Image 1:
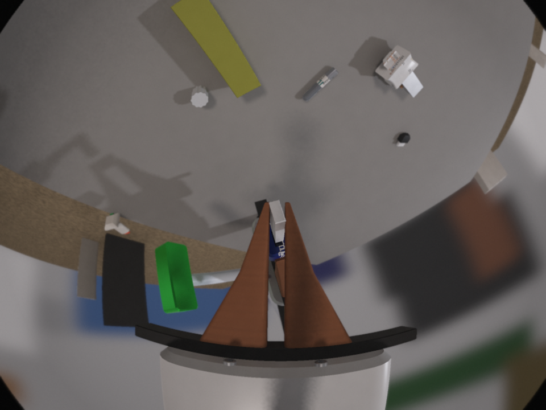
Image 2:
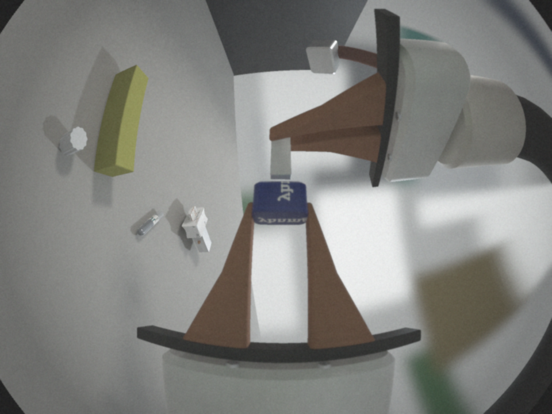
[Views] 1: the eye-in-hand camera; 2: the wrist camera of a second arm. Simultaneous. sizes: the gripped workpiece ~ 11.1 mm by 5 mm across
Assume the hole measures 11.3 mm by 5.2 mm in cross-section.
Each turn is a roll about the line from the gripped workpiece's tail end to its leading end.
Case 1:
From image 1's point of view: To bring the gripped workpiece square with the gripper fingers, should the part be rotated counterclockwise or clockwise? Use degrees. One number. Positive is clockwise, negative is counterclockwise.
17
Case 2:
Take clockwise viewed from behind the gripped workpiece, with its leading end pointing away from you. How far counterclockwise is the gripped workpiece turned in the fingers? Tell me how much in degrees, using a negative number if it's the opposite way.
17
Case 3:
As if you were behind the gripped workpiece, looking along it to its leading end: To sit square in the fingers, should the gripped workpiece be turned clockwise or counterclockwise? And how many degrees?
clockwise, 17°
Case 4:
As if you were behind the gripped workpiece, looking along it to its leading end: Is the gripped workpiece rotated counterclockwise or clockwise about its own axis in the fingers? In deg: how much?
counterclockwise, 17°
